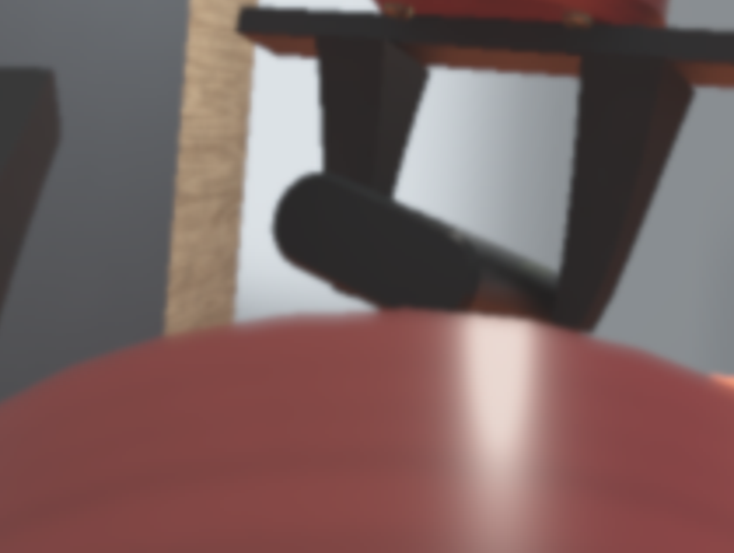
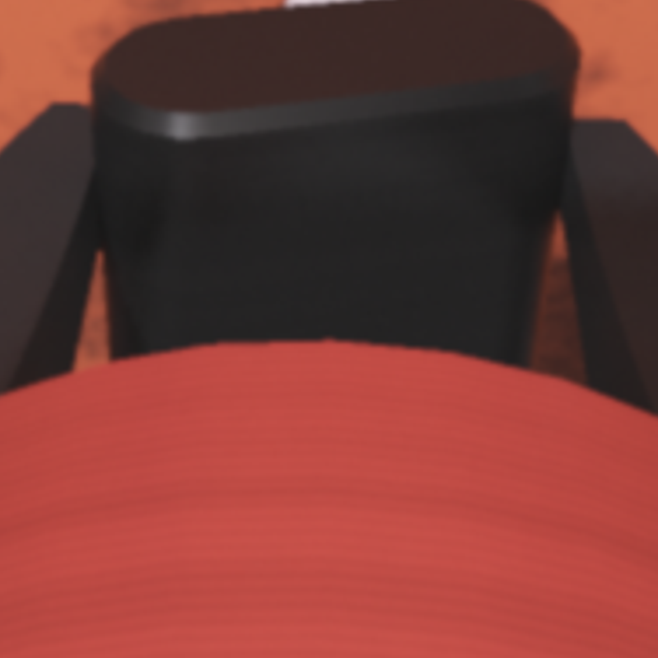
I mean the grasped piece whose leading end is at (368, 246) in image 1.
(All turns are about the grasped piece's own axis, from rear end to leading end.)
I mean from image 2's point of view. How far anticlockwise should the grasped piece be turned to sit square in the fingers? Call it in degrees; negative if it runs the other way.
-16

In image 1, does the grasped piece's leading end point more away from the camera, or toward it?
toward

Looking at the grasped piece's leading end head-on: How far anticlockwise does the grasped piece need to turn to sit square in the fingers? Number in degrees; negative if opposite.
16

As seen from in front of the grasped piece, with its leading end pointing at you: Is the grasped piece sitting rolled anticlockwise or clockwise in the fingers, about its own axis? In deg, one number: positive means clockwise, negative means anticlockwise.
16

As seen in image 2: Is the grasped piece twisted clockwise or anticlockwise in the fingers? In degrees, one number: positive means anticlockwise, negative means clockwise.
16
